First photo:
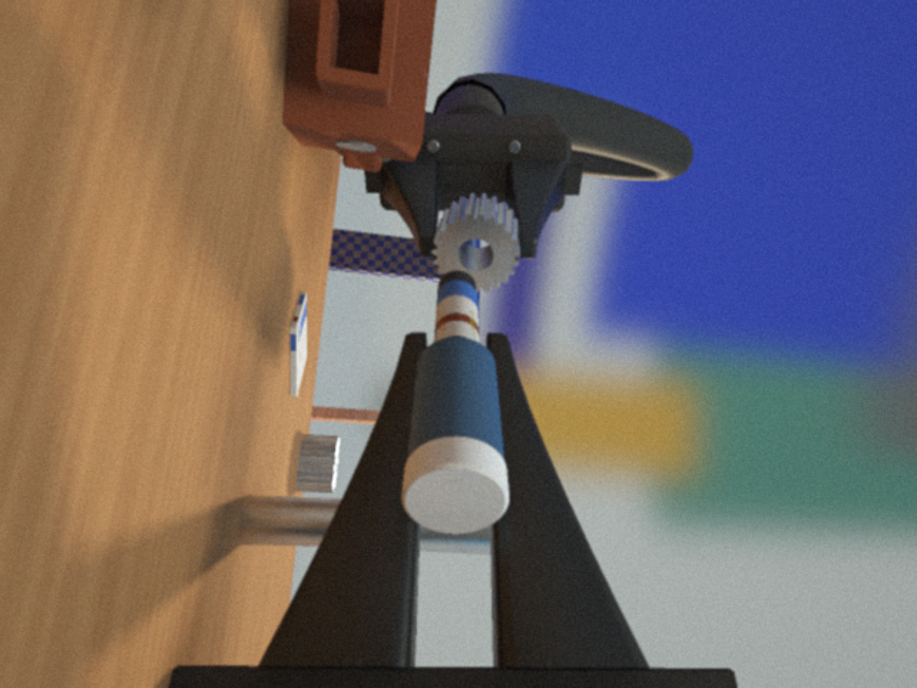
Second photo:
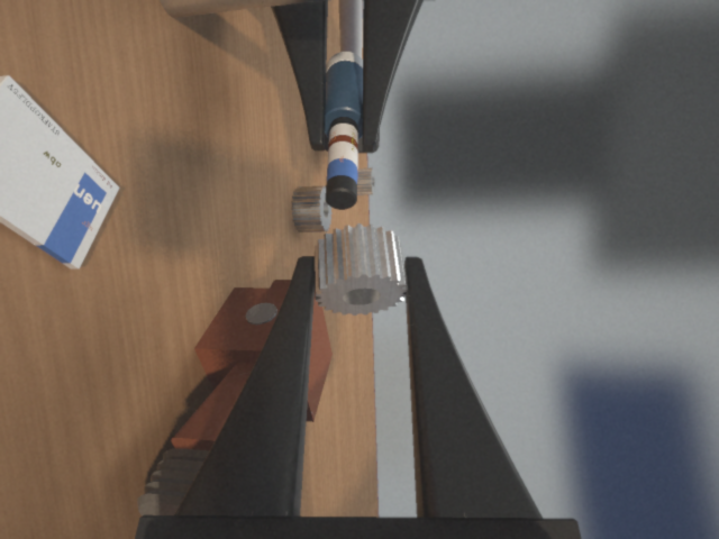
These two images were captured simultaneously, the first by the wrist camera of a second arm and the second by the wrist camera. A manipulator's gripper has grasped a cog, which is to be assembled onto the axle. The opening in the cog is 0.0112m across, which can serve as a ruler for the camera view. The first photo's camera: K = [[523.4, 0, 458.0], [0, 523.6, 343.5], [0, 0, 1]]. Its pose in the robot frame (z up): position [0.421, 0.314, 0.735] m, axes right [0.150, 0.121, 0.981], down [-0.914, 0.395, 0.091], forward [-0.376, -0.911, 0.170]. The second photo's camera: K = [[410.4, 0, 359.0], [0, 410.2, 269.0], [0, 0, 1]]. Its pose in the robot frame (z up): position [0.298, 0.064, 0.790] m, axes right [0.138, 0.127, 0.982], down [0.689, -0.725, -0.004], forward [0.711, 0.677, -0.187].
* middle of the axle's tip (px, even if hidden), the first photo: (456,286)
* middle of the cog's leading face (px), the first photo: (475,255)
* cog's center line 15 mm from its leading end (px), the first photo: (478,234)
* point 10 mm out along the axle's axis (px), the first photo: (457,270)
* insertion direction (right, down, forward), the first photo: [0.00, 0.57, -0.82]
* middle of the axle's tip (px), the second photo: (341,200)
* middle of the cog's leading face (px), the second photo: (357,249)
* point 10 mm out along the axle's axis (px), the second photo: (340,224)
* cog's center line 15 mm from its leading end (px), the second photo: (361,292)
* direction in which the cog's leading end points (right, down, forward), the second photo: [-0.08, -0.87, 0.49]
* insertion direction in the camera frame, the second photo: [0.01, -0.85, 0.53]
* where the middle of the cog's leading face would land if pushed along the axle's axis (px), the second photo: (358,201)
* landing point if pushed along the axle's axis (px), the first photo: (477,285)
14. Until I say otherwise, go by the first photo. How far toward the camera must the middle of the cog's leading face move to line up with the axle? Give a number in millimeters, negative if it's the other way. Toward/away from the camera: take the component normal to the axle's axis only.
0
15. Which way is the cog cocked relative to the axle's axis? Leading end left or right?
left
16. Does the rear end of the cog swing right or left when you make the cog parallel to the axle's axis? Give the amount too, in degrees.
left, 5 degrees
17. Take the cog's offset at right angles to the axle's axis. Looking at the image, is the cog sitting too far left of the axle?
No
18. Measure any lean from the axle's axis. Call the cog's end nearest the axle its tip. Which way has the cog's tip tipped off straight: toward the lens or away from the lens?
Away from the lens, by 2°.
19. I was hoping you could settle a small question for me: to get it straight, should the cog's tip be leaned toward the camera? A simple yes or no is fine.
Yes
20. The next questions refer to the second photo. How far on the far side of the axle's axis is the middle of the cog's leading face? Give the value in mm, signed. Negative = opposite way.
0
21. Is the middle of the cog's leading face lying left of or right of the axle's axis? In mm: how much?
right, 6 mm
